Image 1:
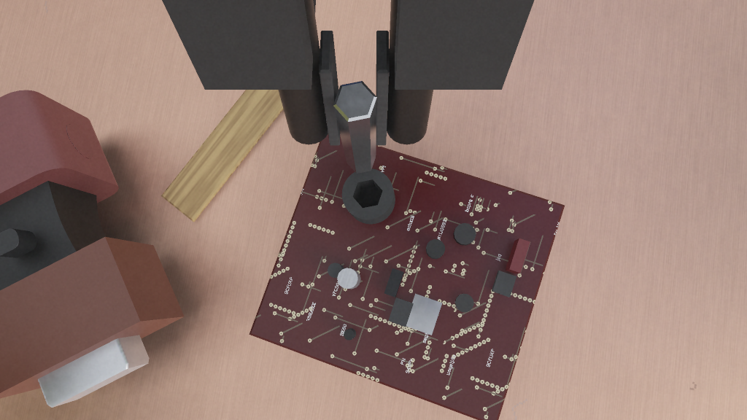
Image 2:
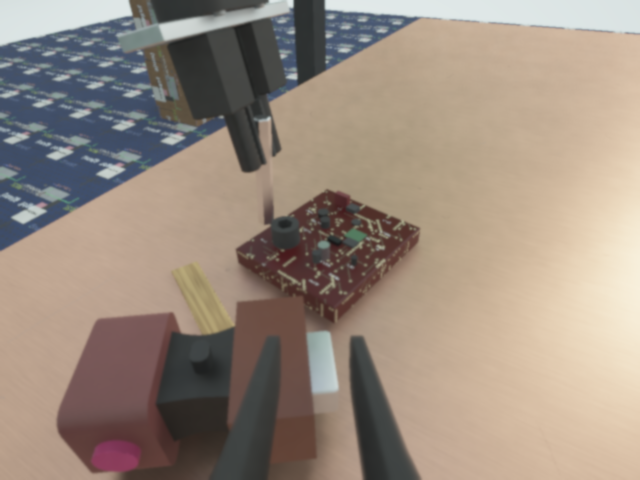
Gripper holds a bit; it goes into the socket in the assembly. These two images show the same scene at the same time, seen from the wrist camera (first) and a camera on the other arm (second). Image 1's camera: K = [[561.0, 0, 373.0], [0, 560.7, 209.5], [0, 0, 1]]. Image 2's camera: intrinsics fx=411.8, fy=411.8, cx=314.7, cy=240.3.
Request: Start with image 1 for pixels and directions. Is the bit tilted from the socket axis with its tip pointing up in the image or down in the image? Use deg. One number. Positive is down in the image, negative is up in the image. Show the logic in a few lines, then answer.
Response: Tip at (361, 160)
50 mm back along its center line: (356, 115)
If it were straight, that would be at (339, 109)
The difference has a component of 6.1 px down in the image
At about 4.25 px/mm, that's 6.1 / 4.25 = 1.4 mm
Its upper end leans asin(1.4 / 50) = 2° that way, so its tip points up in the image
Final answer: -2

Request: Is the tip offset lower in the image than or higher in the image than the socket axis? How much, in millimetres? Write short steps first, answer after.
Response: Tip at (361, 160), socket at (367, 193)
Gap along the axis ≈ 0.4 mm
Pushed straight in, it lands at (361, 160)
Its miss has a component of 33.3 px up in the image
Scale that way ≈ 3.12 px/mm
Offset = 33.3 / 3.12 = 10.7 mm
Final answer: higher, 10.7 mm

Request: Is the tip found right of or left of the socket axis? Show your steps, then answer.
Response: Tip at (361, 160), socket at (367, 193)
Gap along the axis ≈ 0.4 mm
Pushed straight in, it lands at (361, 160)
Its miss has a component of 6.3 px left
Scale that way ≈ 3.17 px/mm
Offset = 6.3 / 3.17 = 2.0 mm
Final answer: left
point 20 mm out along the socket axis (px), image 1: (361, 181)
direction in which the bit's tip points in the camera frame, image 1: [0.00, 0.12, 0.99]
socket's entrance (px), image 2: (284, 223)
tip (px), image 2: (266, 221)
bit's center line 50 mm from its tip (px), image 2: (262, 138)
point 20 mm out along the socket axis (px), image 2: (282, 194)
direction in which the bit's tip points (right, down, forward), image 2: [-0.03, 0.82, 0.57]
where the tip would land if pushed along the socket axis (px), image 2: (266, 222)
